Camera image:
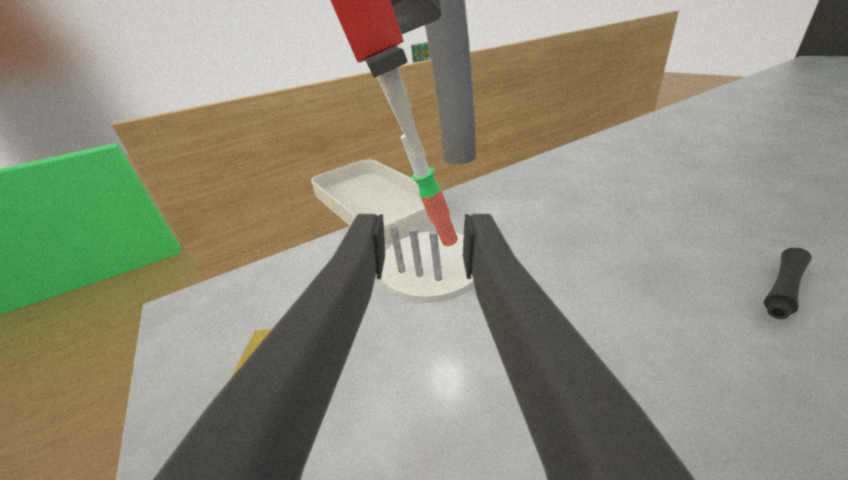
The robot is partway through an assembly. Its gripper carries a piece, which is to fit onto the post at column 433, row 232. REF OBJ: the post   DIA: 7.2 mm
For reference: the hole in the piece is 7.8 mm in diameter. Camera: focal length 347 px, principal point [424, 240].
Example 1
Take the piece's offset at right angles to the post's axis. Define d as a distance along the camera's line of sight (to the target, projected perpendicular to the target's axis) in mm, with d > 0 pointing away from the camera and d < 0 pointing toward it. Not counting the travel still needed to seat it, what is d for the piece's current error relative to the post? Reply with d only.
-20.1
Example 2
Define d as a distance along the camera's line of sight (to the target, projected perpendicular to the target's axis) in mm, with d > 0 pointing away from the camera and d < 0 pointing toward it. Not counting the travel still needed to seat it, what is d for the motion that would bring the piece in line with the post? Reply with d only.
20.1
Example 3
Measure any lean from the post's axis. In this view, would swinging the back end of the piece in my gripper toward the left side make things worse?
Yes
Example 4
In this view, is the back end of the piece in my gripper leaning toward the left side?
Yes
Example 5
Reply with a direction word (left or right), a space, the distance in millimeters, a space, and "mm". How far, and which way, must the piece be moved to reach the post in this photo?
left 12.7 mm
